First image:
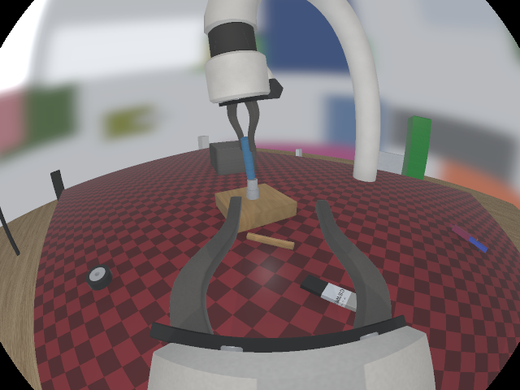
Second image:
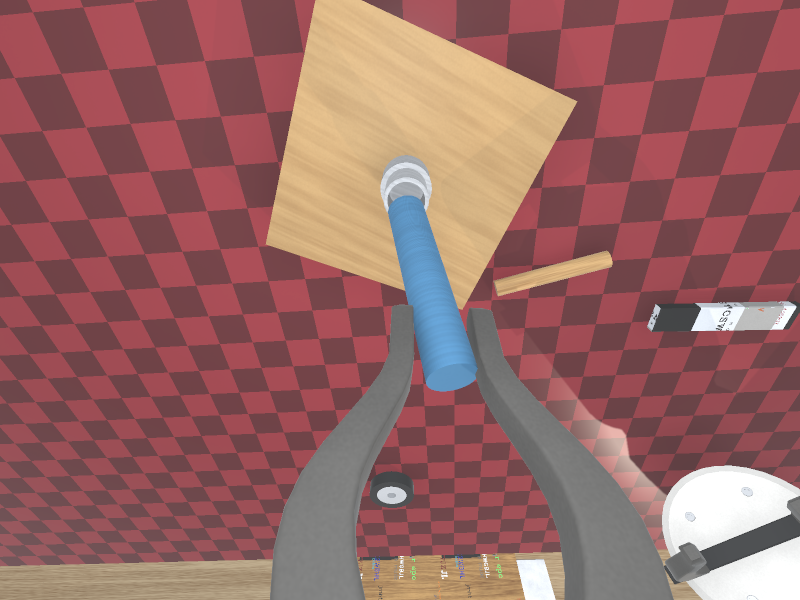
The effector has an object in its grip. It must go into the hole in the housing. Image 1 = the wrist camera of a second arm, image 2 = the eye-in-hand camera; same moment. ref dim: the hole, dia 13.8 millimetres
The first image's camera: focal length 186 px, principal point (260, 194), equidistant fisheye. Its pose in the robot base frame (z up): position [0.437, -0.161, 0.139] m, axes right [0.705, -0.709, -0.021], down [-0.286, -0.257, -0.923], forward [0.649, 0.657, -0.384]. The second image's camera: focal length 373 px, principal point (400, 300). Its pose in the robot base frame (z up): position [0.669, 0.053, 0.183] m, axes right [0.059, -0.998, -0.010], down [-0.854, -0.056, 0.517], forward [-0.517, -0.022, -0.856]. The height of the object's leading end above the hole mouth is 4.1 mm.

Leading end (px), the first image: (251, 177)
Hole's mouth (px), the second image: (406, 201)
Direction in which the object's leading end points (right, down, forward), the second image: [-0.15, -0.74, 0.65]

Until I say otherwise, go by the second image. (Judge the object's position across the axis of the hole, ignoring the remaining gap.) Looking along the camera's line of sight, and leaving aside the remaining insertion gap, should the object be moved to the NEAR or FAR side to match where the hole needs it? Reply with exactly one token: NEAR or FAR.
NEAR

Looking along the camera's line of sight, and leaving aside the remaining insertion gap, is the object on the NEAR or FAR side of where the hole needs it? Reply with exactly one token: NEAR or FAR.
FAR

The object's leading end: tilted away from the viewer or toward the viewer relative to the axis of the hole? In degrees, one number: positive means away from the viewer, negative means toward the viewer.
-18

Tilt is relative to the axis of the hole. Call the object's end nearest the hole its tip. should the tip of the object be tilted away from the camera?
yes
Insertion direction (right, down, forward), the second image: [0.01, -0.52, 0.86]

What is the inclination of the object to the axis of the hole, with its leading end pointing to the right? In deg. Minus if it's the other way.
-9
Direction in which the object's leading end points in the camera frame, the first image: [0.10, 0.74, 0.67]
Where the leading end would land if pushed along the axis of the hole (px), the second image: (406, 207)
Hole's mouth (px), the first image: (252, 179)

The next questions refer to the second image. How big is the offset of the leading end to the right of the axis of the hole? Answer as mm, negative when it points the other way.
-0.1
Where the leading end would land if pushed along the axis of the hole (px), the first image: (251, 179)
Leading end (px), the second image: (406, 211)
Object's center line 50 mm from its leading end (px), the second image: (436, 319)

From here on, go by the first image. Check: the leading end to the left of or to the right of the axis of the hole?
Left

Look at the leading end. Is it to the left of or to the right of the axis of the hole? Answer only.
Left

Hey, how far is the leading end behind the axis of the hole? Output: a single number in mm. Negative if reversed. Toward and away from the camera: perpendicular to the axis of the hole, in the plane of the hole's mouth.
-1.7
